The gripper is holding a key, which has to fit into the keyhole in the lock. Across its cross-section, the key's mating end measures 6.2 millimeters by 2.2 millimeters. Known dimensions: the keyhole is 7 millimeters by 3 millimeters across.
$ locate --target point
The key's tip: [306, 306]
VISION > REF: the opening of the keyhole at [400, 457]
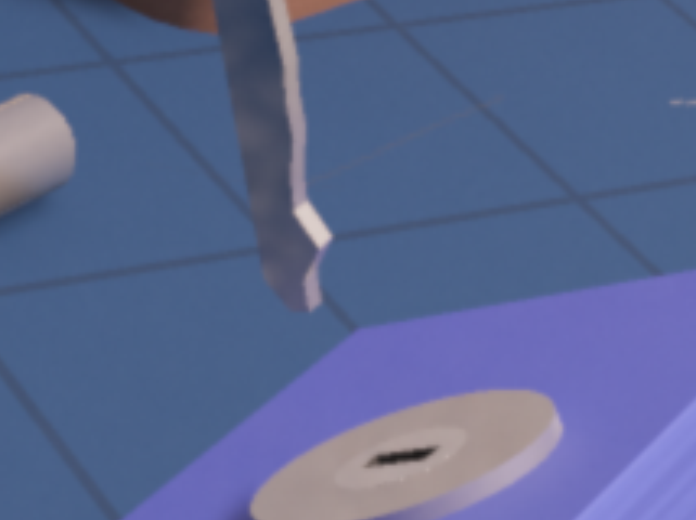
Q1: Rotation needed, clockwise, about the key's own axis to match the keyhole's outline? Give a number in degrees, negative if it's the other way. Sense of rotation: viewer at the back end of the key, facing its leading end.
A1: 1

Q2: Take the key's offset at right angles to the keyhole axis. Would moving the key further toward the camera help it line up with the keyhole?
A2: Yes

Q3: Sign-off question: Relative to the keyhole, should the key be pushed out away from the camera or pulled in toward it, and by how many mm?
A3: In toward the camera, 2.5 mm

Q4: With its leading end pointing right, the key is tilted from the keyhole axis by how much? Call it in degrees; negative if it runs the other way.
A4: -8

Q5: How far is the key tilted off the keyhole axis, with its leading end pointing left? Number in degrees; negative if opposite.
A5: 8

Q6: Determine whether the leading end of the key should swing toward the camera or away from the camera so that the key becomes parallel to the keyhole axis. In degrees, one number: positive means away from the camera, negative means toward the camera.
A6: -11
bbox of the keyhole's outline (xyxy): [359, 446, 441, 469]
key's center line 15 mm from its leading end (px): [278, 148]
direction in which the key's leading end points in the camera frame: [0.23, 0.81, 0.53]
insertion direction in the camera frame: [0.37, 0.86, 0.34]
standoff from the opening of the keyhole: 15.3 mm
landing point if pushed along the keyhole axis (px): [361, 463]
